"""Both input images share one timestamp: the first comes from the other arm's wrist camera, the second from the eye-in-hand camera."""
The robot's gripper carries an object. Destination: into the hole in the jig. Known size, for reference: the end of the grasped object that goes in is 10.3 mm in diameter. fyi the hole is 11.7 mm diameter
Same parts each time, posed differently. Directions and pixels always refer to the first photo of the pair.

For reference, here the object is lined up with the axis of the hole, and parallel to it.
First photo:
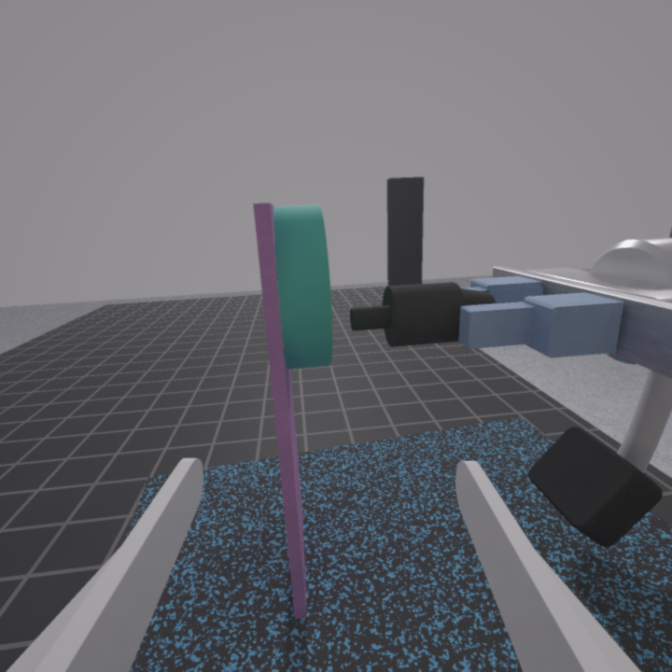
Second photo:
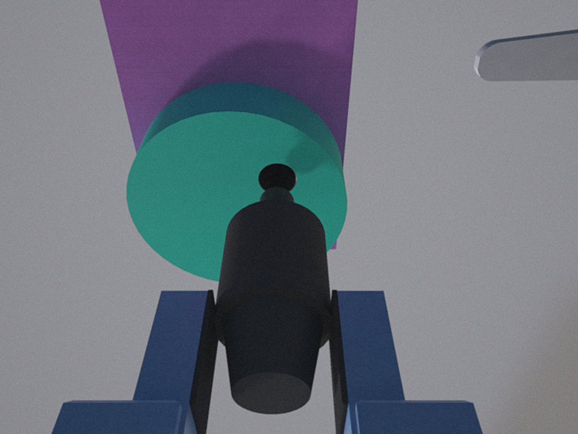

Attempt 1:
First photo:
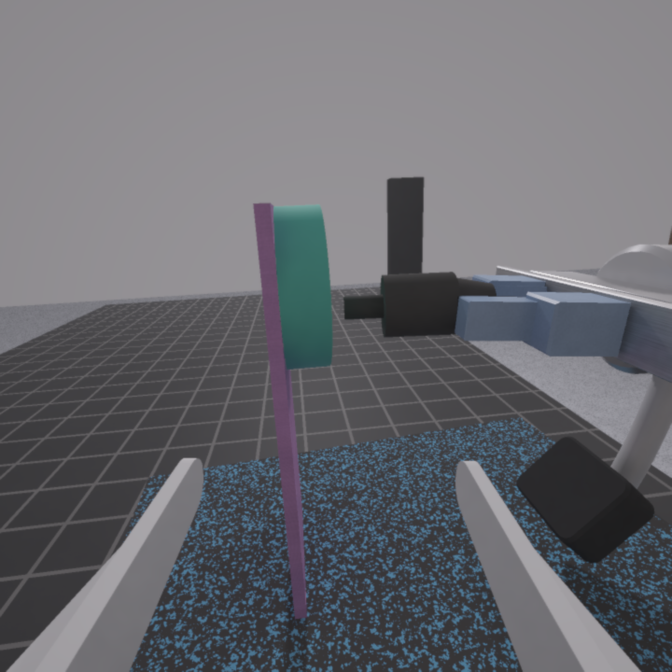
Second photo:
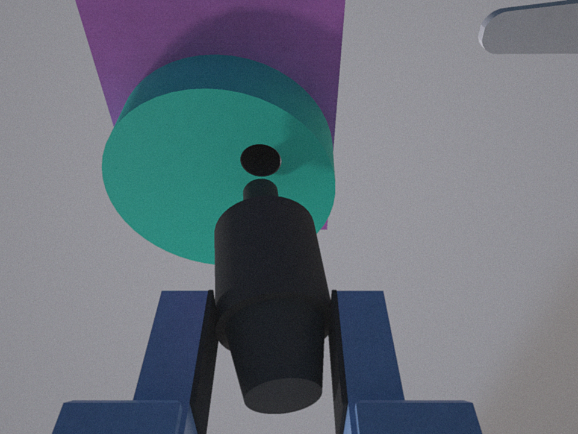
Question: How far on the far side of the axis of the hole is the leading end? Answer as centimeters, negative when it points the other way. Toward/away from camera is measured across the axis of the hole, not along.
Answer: -0.14

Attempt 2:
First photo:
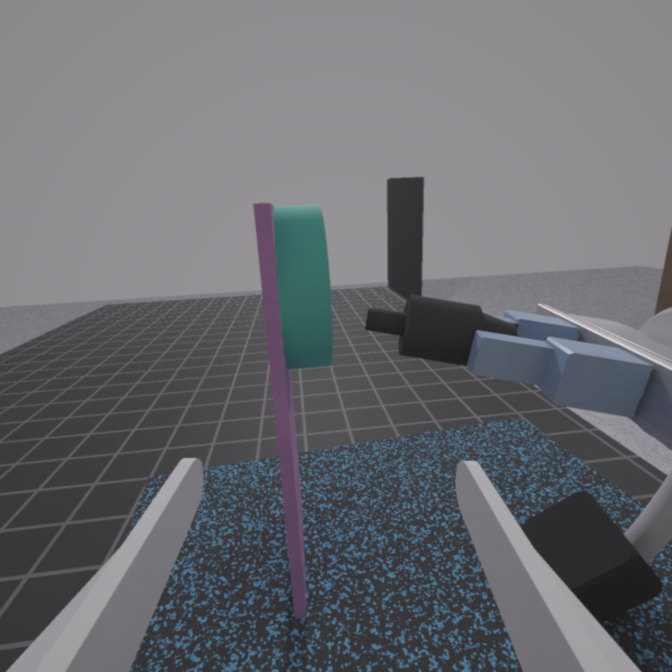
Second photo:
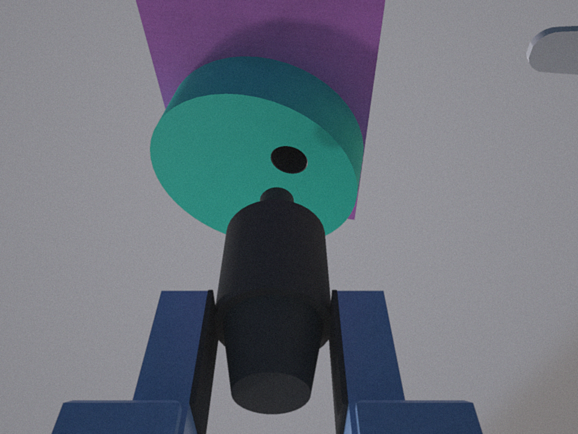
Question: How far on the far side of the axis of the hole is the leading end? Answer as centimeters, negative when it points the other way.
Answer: 0.02

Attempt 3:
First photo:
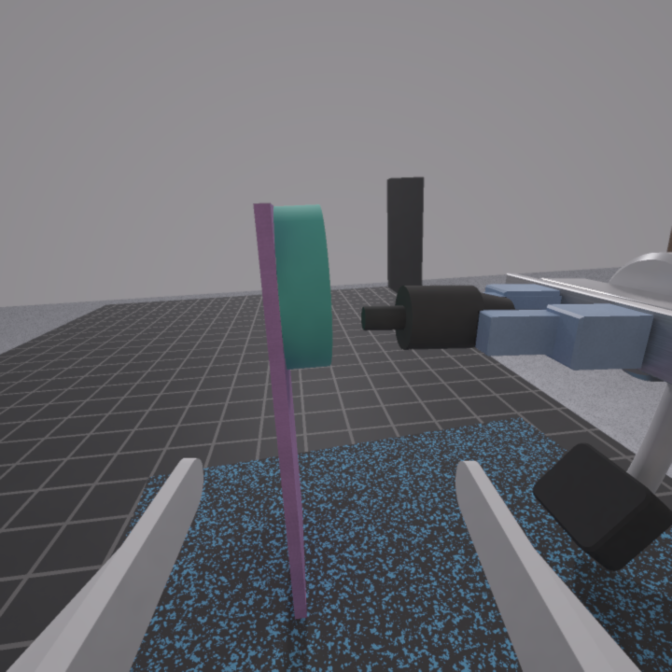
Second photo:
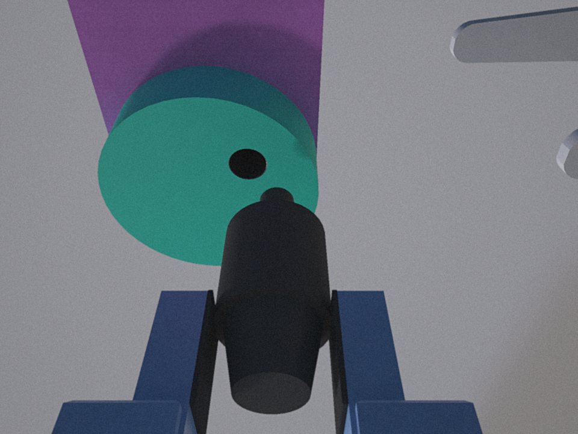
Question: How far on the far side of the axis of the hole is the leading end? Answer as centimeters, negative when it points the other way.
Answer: -0.98

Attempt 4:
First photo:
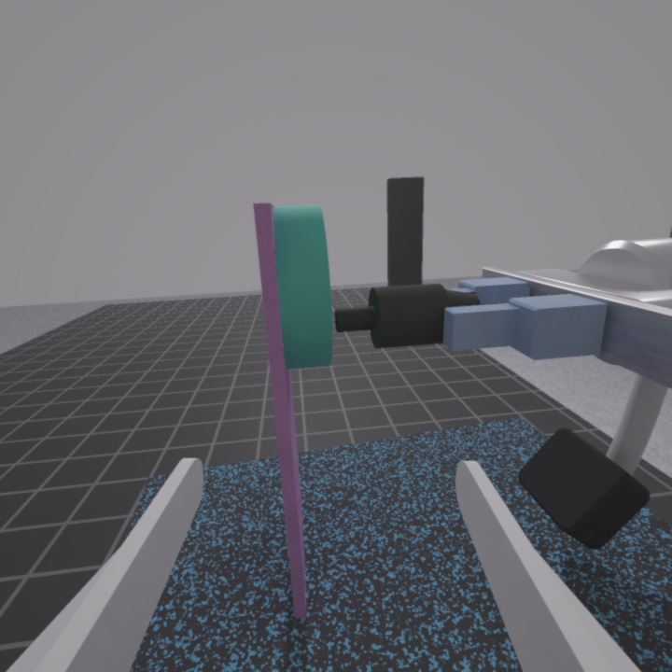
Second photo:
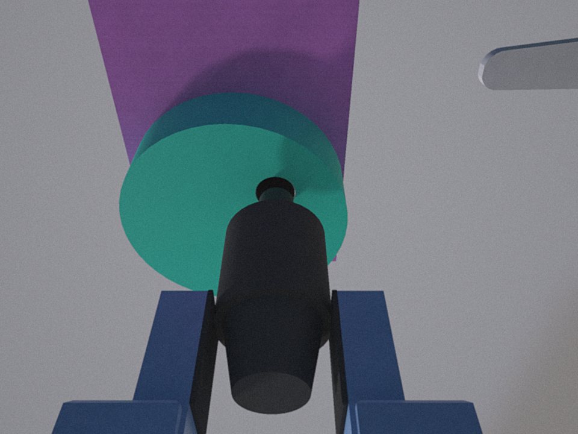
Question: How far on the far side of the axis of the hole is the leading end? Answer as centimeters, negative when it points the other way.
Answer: -0.04
